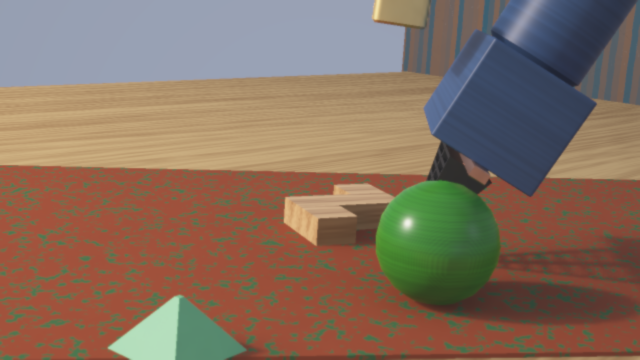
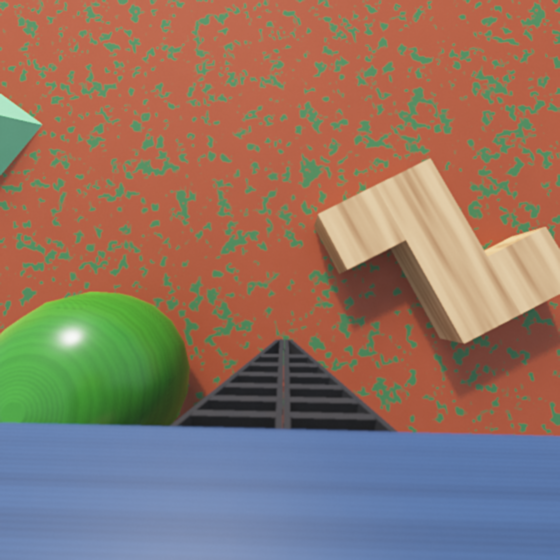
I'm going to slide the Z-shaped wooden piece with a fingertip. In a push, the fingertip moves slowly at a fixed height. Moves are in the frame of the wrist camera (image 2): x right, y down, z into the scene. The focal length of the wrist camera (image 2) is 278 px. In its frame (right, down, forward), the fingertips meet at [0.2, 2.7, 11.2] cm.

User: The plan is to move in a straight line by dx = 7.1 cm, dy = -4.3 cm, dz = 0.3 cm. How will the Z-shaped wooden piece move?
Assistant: It slides along with almost no turn.
